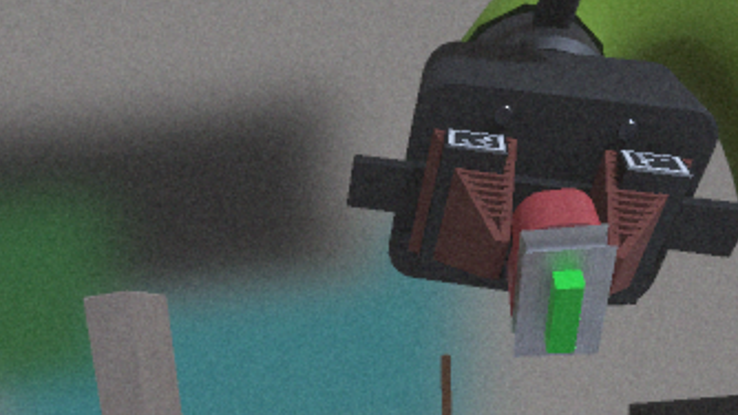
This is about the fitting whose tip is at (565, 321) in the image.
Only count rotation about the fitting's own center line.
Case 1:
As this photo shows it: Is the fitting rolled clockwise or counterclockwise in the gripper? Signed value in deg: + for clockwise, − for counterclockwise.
-12
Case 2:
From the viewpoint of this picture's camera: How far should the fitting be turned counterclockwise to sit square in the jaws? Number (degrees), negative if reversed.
-12
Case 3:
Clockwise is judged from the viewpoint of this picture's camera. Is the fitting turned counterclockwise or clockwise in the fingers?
Counterclockwise
